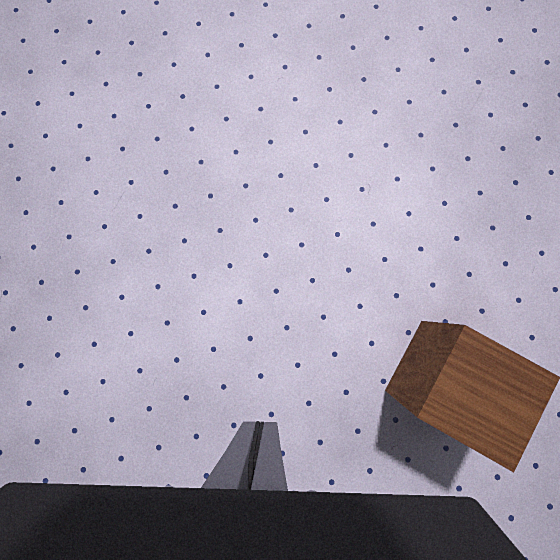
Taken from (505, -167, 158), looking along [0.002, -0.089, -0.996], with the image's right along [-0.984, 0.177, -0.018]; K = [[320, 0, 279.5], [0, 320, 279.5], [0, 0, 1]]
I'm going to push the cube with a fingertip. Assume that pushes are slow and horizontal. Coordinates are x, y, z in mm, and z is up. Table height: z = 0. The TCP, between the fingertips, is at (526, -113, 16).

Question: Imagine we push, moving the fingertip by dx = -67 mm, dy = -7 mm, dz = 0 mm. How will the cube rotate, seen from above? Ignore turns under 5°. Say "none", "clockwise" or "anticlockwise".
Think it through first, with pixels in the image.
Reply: The push goes from (259, 440) to (411, 396).
In the image, it goes mostly right.
The center of mass is at (460, 384). Projected to the push's height, it's at (456, 383).
The push's line passes through the center of mass.
Pushing right, through the center of mass, slides it with almost no turn.
Answer: none
